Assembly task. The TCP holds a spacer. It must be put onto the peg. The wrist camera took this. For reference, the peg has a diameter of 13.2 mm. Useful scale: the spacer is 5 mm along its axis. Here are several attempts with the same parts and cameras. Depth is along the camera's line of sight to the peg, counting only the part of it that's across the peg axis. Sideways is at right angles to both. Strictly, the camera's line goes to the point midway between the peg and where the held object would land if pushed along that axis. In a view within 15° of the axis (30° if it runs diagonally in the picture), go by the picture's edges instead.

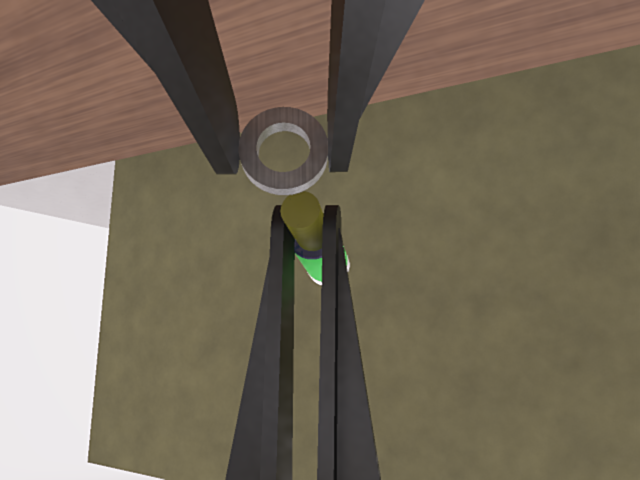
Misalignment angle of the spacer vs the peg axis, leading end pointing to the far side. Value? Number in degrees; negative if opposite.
+7

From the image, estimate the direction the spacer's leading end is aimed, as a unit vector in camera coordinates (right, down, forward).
[-0.01, 0.26, 0.97]

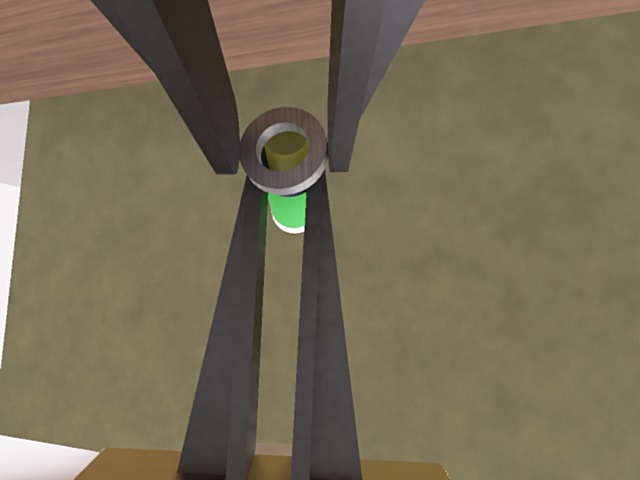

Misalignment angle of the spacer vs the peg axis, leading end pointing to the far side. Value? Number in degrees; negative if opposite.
-2

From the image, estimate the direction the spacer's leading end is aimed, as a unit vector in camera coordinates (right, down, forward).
[0.15, 0.27, 0.95]

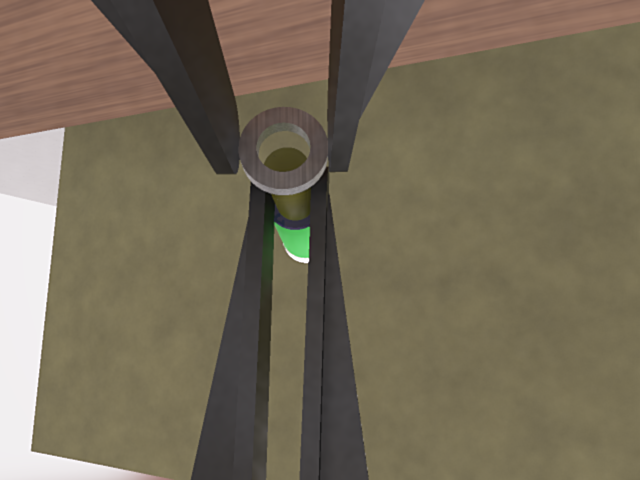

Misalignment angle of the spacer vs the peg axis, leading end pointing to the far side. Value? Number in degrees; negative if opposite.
+3

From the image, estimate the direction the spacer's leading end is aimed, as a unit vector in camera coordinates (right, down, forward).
[-0.01, 0.26, 0.97]

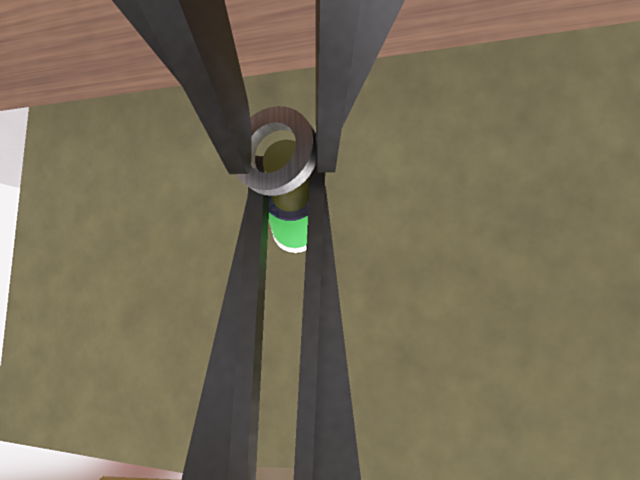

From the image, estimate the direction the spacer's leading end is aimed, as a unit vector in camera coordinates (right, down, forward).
[0.33, 0.23, 0.91]

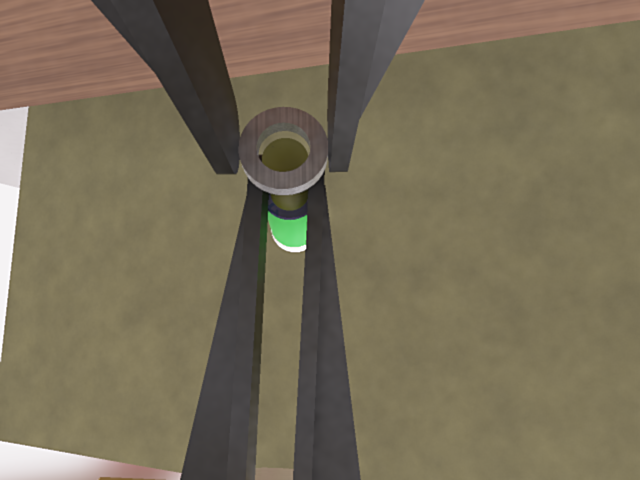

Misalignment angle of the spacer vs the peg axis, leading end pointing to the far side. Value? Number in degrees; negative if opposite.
0

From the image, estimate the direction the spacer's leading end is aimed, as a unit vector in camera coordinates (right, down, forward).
[-0.01, 0.26, 0.97]
